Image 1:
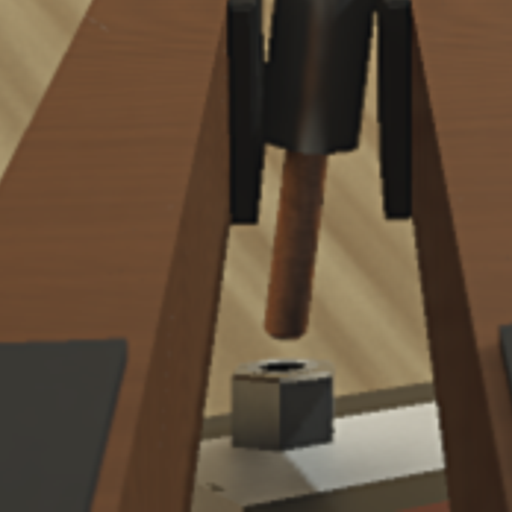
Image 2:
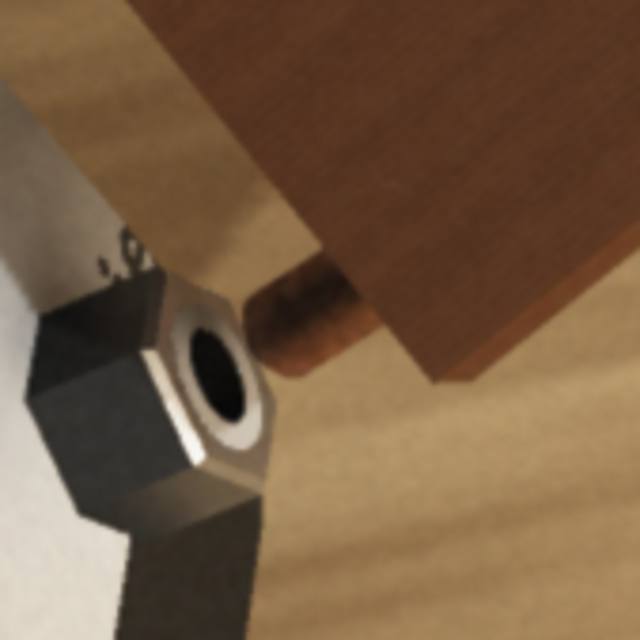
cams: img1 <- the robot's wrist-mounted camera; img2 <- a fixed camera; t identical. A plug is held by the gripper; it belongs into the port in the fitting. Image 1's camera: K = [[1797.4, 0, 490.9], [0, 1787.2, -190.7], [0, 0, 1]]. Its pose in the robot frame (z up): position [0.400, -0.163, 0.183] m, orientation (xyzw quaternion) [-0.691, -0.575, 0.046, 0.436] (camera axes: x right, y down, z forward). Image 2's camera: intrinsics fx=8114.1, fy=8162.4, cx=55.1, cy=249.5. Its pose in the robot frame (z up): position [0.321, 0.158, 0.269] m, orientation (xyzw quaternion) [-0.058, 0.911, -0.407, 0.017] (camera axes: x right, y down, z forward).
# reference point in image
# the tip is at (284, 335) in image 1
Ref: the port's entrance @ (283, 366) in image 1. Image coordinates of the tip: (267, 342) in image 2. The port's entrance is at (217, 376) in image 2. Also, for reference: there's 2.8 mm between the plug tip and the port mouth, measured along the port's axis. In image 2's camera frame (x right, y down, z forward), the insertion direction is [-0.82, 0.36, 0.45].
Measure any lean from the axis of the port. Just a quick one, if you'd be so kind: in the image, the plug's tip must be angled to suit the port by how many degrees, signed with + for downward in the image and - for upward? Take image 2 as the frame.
-8°
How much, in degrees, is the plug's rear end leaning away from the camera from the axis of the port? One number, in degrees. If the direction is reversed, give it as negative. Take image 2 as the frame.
-8
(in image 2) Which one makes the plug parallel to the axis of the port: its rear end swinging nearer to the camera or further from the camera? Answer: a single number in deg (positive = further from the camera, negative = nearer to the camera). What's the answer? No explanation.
+8
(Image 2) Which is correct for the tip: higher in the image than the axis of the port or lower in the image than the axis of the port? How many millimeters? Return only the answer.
0 mm
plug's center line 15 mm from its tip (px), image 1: (304, 173)
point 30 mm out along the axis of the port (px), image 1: (280, 35)
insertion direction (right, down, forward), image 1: [0.02, 0.99, -0.10]
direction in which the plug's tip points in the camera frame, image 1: [-0.12, 0.99, 0.04]
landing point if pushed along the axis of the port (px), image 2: (210, 366)
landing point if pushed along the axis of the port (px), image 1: (284, 368)
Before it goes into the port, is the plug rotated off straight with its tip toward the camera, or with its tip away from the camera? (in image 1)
It's rotated with its tip away from the camera.
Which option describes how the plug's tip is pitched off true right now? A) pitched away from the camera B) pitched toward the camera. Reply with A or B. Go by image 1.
A
